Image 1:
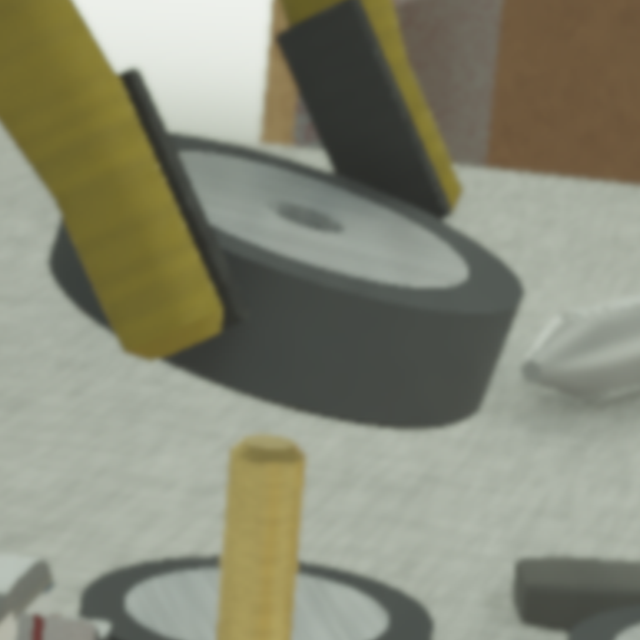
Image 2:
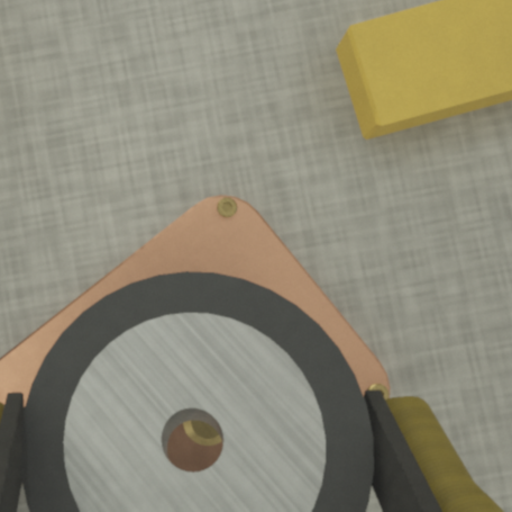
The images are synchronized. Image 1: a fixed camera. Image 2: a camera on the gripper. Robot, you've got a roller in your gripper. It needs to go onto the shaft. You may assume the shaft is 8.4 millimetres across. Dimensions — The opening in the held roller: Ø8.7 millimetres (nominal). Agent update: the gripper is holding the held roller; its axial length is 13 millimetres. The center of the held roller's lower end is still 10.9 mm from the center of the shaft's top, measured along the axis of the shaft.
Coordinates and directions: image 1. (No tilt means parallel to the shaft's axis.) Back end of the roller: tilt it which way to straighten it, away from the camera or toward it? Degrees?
Away from the camera, 3°

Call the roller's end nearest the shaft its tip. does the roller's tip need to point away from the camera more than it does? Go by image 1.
no
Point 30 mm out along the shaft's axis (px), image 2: [218, 452]
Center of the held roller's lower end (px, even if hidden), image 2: [195, 448]
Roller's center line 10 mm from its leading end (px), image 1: [294, 247]
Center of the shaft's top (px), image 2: [207, 421]

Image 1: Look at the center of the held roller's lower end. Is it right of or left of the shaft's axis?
Left

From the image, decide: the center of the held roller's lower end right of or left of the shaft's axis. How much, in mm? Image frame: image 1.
Left, 1.4 mm
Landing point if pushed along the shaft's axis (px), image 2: [193, 437]
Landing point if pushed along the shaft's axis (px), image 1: [256, 432]
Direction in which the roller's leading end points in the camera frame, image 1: [-0.30, 0.88, 0.37]

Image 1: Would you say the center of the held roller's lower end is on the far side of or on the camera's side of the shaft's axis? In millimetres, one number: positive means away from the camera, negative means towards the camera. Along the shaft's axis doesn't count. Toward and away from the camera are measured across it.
3.4

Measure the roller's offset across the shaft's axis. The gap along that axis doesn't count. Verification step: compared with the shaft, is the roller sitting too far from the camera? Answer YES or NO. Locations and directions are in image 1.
YES
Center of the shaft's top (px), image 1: [268, 441]
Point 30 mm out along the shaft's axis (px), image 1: [290, 162]

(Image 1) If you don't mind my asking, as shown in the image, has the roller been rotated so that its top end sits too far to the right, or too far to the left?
Its top end sits 14° too far to the right.
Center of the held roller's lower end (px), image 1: [264, 333]
